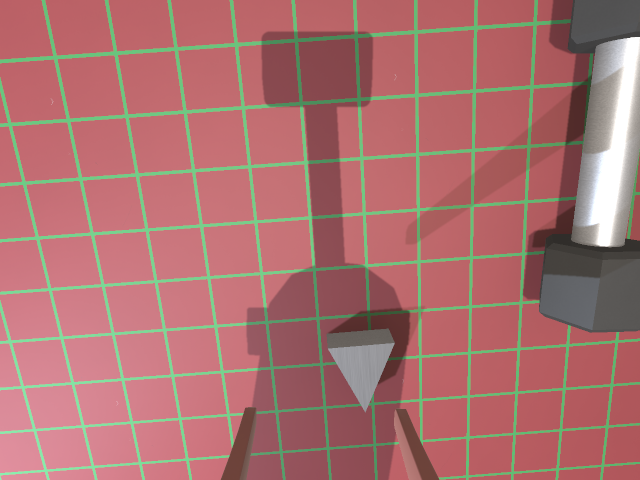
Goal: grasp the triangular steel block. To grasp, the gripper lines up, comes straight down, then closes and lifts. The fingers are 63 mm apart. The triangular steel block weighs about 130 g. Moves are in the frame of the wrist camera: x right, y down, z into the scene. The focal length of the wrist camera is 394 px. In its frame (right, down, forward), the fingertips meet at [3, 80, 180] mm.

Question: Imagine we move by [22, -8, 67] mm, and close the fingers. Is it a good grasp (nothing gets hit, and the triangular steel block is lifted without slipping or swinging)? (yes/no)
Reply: yes

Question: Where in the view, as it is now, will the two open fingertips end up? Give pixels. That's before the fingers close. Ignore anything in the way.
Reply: [309, 354] and [409, 356]

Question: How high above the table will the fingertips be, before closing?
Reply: 7 mm

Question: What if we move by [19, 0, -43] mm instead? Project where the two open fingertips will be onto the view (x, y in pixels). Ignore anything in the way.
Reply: [291, 471] and [472, 472]

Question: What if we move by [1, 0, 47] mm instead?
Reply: [270, 378] and [380, 380]
